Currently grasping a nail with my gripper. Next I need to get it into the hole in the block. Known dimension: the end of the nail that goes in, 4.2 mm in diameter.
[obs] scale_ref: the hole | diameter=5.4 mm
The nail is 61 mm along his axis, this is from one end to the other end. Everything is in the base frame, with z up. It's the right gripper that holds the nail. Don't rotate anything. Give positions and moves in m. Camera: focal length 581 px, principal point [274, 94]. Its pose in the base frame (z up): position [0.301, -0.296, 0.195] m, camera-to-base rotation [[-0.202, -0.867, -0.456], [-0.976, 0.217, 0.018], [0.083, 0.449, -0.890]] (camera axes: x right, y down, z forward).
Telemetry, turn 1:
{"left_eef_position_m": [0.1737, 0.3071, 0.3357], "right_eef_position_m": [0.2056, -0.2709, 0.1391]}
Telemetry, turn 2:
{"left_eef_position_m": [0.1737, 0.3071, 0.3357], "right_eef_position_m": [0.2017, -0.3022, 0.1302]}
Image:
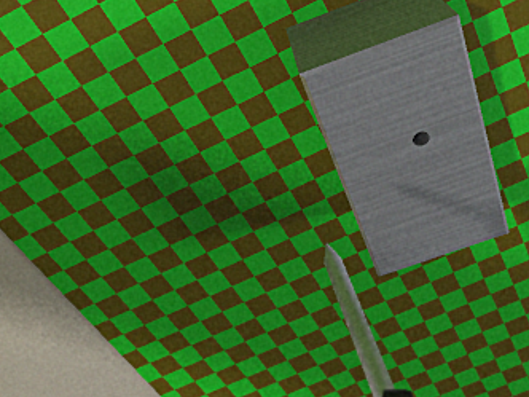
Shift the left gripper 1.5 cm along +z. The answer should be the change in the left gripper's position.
[0.0000, 0.0000, 0.0150]
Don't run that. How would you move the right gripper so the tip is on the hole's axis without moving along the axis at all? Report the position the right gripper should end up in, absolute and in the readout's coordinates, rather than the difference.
[0.1953, -0.3396, 0.1302]
